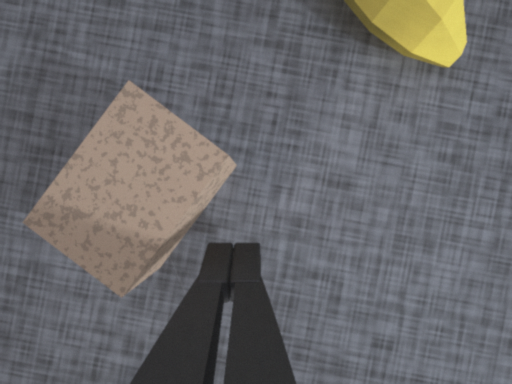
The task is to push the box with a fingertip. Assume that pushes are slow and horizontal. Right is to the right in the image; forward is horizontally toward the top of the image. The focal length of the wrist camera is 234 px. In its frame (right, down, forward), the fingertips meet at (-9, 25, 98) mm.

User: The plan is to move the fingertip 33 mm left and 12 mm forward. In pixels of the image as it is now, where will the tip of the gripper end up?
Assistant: (156, 223)

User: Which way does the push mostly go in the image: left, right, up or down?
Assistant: left

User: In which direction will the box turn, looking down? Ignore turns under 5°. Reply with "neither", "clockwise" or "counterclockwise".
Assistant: clockwise
